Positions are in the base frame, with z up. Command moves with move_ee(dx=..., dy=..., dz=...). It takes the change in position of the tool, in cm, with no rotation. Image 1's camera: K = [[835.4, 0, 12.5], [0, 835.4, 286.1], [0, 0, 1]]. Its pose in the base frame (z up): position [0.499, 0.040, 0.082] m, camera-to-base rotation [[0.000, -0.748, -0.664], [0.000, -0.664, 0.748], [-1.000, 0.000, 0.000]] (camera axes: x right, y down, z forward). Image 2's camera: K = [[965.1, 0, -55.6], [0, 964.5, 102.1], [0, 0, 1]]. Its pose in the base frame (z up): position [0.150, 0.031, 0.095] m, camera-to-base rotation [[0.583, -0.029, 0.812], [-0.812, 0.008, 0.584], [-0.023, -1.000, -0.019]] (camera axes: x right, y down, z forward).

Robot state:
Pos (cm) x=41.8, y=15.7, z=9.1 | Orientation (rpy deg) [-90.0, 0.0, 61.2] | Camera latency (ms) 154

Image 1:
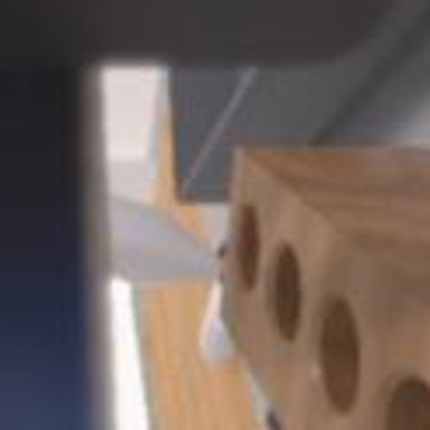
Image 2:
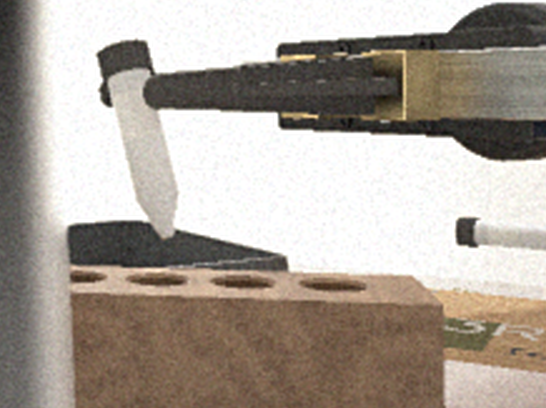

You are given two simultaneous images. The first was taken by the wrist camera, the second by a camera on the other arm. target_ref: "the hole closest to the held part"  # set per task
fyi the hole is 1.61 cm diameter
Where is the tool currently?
x=41.8, y=15.7, z=9.1

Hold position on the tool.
move_ee(dx=0.0, dy=0.0, dz=0.0)
